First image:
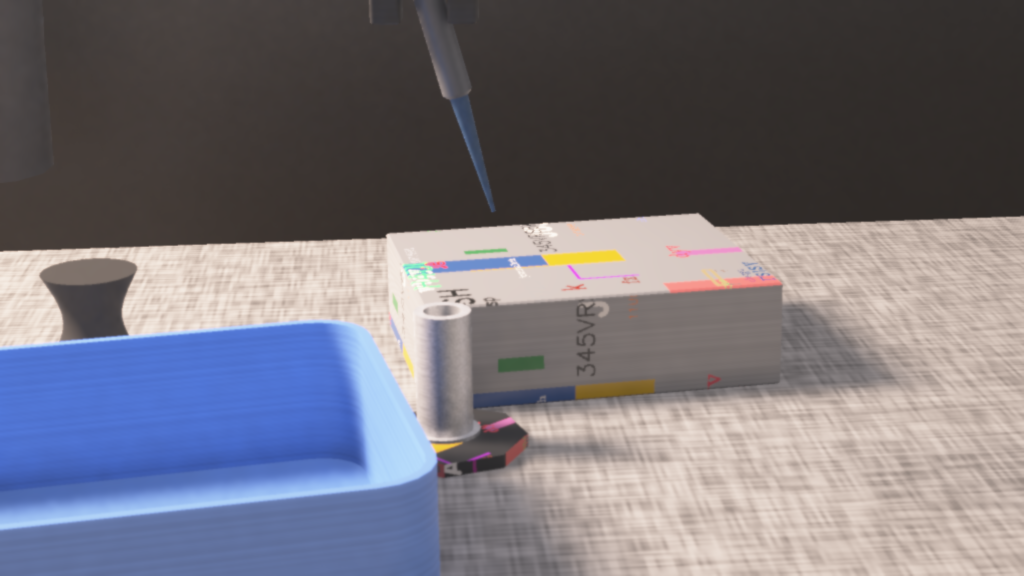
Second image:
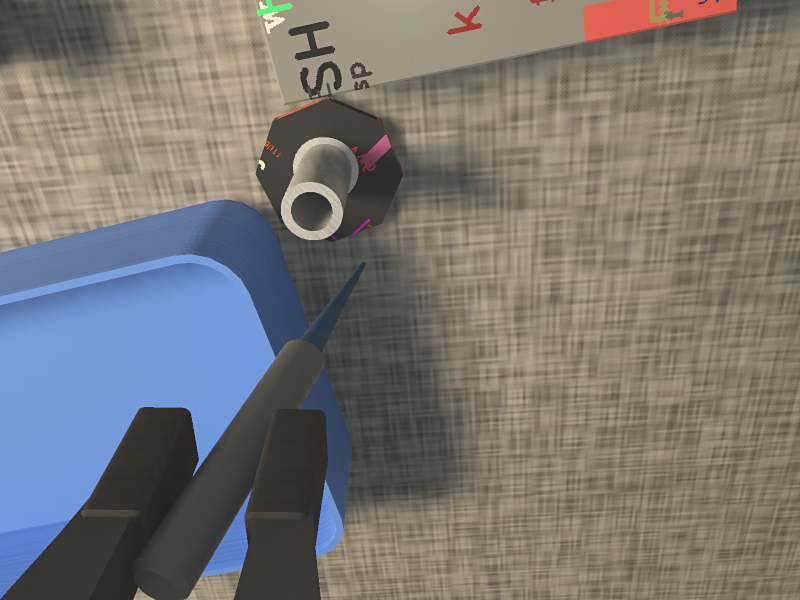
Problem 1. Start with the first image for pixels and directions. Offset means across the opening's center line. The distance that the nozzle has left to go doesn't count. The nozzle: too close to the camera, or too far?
Too close

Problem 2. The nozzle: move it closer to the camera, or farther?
Farther

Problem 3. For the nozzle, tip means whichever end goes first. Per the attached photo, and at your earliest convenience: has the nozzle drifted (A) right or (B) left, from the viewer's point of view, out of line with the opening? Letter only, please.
A

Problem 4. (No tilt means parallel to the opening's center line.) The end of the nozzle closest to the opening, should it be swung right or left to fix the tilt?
It should be swung left.

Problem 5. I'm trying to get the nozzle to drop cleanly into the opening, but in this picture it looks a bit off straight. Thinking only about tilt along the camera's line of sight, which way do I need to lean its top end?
Away from the camera

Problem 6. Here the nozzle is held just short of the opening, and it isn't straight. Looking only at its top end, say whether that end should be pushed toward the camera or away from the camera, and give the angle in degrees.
Away from the camera, 4°

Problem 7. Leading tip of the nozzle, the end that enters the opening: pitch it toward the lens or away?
Toward the lens
